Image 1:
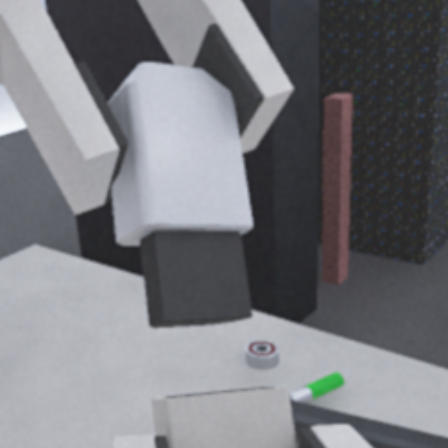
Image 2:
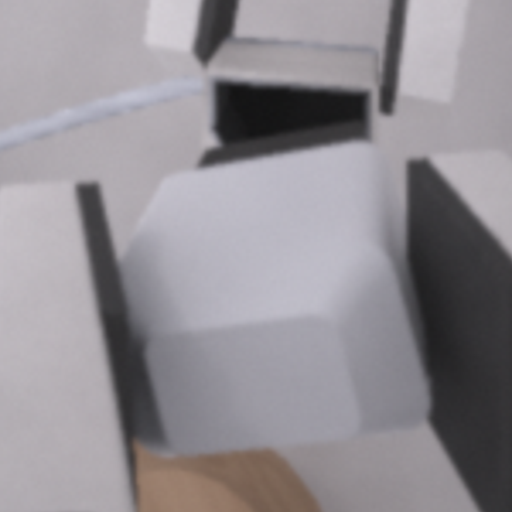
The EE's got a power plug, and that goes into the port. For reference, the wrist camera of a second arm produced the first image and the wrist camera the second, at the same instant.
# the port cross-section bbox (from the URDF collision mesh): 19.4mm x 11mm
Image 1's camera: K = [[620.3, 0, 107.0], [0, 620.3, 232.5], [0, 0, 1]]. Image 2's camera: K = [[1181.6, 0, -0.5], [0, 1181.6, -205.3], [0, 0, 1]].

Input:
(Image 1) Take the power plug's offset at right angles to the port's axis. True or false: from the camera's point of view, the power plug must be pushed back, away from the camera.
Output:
False

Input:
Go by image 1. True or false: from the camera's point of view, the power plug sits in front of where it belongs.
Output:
False

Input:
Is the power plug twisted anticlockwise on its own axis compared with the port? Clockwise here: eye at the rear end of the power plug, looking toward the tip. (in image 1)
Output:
Yes

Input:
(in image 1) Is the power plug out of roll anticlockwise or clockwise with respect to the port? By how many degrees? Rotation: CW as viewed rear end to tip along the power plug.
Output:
16° anticlockwise
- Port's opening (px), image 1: (216, 392)
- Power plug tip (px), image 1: (195, 323)
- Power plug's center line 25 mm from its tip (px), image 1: (179, 198)
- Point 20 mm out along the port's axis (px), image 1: (202, 284)
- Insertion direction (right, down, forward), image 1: [0.09, 0.97, -0.24]
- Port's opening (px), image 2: (288, 128)
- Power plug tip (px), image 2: (294, 177)
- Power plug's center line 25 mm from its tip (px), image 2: (278, 256)
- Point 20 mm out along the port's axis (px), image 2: (275, 176)
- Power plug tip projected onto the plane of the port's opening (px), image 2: (301, 147)
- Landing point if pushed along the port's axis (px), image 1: (204, 393)

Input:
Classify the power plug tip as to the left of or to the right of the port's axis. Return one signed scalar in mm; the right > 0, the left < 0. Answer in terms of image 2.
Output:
+2

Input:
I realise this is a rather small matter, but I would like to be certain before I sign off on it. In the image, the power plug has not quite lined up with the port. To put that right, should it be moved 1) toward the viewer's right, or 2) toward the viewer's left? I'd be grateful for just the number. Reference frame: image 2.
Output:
2
